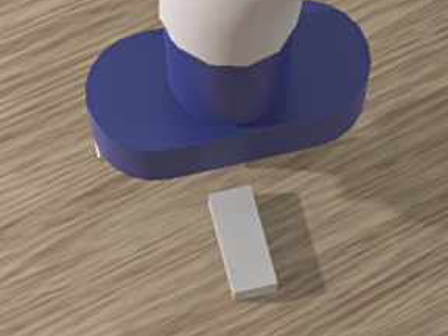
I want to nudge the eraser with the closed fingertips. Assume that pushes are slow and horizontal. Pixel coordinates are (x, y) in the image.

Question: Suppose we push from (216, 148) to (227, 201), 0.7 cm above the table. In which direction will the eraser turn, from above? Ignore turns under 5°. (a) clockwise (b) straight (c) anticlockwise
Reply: b
